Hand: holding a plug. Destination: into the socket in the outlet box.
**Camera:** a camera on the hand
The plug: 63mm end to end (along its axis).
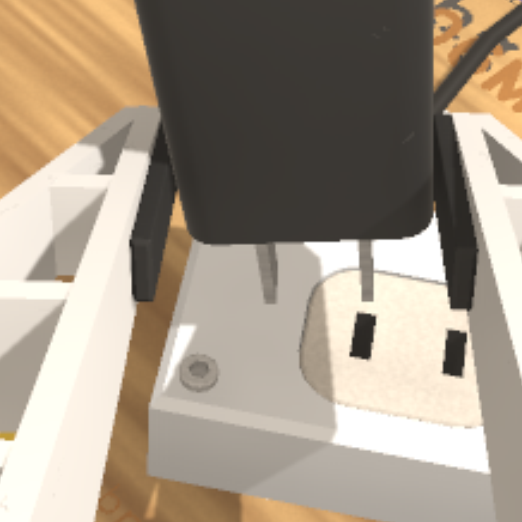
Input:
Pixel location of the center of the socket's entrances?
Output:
[409, 344]
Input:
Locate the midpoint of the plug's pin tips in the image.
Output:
[319, 285]
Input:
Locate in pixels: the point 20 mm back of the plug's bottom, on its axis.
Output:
[308, 184]
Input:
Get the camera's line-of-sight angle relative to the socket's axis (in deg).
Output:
35.6
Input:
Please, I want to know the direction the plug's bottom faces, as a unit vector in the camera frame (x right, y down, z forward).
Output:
[0.11, 0.60, 0.79]
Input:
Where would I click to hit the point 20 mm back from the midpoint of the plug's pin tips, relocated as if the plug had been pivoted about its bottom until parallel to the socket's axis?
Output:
[339, 186]
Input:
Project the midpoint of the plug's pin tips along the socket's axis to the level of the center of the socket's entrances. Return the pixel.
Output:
[312, 323]
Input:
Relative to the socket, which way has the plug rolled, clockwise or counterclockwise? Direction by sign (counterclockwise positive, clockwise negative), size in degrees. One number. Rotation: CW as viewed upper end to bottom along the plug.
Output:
7.4
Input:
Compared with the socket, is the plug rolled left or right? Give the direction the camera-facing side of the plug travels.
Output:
right
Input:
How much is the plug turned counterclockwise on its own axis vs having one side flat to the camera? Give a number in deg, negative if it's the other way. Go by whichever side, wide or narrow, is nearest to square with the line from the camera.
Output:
-5.9
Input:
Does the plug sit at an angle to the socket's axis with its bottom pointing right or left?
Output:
right
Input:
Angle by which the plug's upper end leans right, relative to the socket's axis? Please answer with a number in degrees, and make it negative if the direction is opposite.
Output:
-10.4
